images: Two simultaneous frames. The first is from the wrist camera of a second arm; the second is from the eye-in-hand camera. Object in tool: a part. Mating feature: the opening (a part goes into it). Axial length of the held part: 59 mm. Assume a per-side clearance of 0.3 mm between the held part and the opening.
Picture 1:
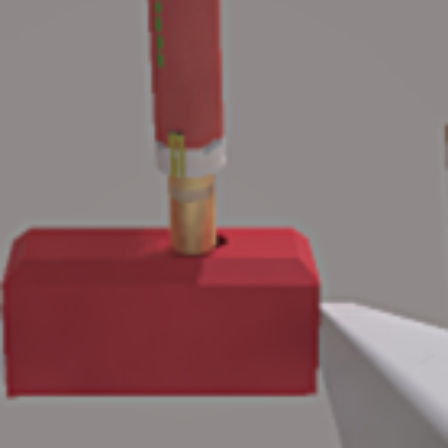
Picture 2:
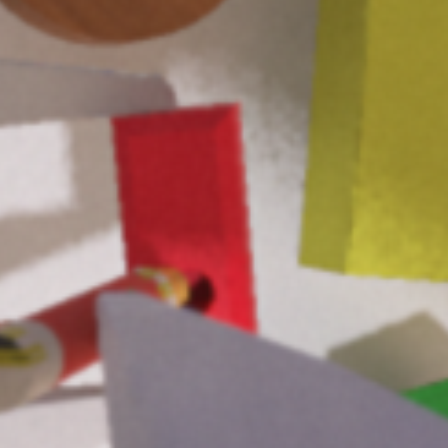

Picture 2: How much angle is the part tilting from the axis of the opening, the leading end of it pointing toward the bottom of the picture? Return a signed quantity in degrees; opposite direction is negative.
1
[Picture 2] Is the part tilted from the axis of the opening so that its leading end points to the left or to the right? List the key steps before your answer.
Leading end at (168,288)
50 mm back along its center line: (29,356)
If it were straight, that would be at (113,374)
The difference has a component of 85.0 px to the left
At about 10.2 px/mm, that's 85.0 / 10.2 = 8.3 mm
Its tail end leans asin(8.3 / 50) = 10° that way, so its leading end points to the right
Answer: right
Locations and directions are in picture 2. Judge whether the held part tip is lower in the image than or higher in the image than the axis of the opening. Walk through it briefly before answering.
Leading end at (168,288), opening at (191,293)
Gap along the axis ≈ 0.6 mm
Pushed straight in, it lands at (168,287)
Its miss has a component of 5.2 px toward the top of the picture
Scale that way ≈ 7.88 px/mm
Offset = 5.2 / 7.88 = 0.7 mm
Answer: higher
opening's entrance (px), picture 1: (201,240)
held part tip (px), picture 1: (193,243)
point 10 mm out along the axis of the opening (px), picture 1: (201,157)
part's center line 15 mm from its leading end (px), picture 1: (188,123)
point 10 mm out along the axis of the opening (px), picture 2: (183,307)
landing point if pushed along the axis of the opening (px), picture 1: (193,248)
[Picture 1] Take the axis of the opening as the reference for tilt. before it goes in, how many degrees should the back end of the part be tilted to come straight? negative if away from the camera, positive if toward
-9°
